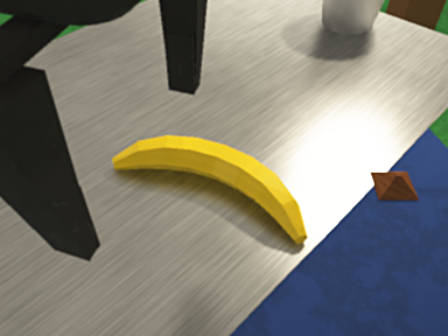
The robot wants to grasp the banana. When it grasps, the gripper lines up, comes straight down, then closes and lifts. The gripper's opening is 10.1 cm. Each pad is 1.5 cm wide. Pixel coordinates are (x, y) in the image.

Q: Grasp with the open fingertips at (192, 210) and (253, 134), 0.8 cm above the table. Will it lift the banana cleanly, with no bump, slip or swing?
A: Yes
